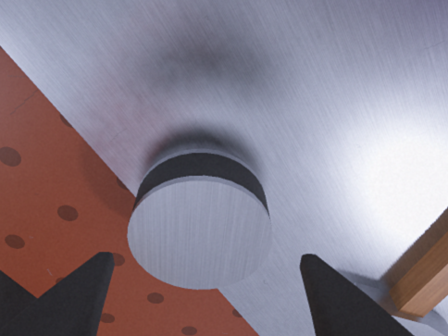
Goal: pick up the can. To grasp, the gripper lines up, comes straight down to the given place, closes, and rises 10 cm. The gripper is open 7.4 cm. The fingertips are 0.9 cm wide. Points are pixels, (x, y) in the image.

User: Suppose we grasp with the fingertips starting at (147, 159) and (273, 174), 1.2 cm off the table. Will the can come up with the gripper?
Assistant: No
